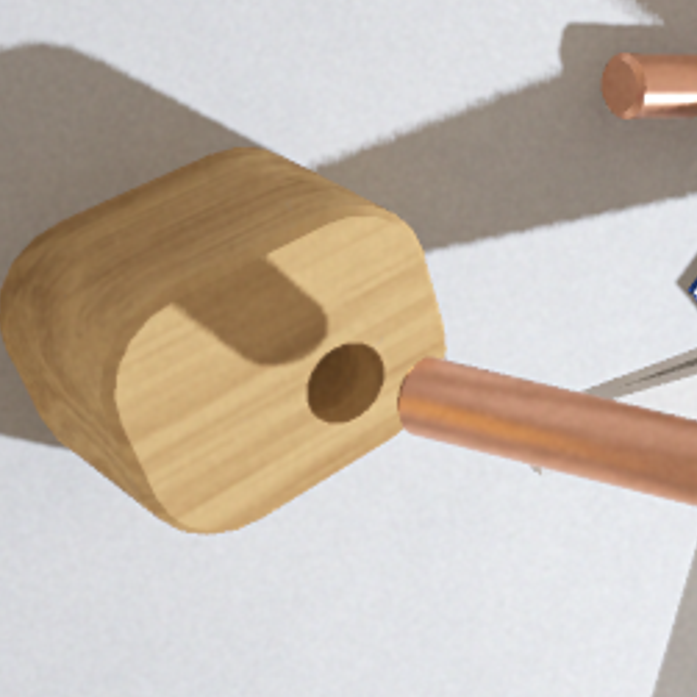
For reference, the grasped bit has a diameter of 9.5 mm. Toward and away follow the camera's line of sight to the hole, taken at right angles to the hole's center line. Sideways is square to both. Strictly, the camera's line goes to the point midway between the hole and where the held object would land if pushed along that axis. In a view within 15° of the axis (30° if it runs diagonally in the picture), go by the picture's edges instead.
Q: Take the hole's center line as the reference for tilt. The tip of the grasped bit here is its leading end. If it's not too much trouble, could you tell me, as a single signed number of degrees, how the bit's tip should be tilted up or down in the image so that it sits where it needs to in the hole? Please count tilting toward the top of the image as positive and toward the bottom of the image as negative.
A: +16°

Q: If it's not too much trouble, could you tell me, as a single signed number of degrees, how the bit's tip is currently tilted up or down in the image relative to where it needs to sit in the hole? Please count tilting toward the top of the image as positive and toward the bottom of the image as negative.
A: -16°

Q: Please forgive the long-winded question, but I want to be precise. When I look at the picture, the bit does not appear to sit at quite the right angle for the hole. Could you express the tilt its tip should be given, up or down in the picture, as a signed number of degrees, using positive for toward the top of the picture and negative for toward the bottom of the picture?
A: +16°

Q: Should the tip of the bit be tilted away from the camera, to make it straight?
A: Yes

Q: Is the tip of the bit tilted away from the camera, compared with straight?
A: No

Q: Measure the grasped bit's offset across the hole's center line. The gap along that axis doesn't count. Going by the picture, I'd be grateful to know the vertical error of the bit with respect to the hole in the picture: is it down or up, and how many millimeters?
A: Up, 3.2 mm

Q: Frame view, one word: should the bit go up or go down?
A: down

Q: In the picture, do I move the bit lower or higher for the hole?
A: Move it lower in the picture.
